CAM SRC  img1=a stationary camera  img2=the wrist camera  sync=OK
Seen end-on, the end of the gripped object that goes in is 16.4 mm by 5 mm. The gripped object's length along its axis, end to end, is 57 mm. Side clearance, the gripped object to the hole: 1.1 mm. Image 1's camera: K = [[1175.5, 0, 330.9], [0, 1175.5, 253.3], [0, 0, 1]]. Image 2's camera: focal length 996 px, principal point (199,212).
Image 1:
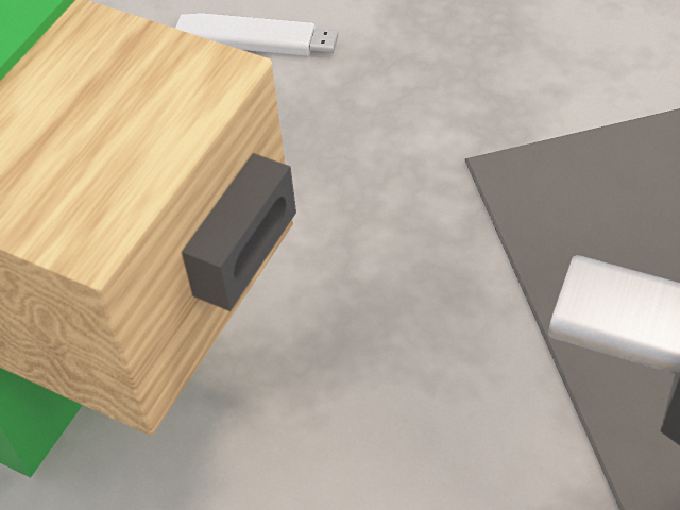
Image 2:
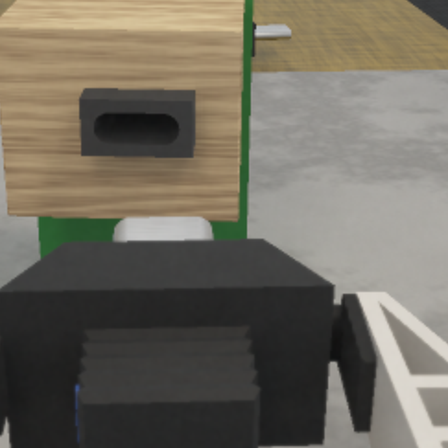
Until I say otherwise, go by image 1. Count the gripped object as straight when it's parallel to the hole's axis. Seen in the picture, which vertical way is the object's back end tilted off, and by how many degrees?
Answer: Up, 4.3°
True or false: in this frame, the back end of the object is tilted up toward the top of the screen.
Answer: True
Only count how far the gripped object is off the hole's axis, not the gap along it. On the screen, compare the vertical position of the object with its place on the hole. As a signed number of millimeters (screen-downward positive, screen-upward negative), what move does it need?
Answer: +9 mm
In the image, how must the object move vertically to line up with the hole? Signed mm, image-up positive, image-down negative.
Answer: -9 mm
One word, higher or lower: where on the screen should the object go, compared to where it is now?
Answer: lower
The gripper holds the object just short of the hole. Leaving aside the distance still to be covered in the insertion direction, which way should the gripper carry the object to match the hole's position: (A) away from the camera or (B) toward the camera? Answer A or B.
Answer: B
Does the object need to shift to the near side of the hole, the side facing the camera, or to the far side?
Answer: near
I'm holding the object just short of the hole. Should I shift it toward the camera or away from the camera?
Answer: I should shift it toward the camera.
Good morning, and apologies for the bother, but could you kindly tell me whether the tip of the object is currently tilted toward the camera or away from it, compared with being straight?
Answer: Toward
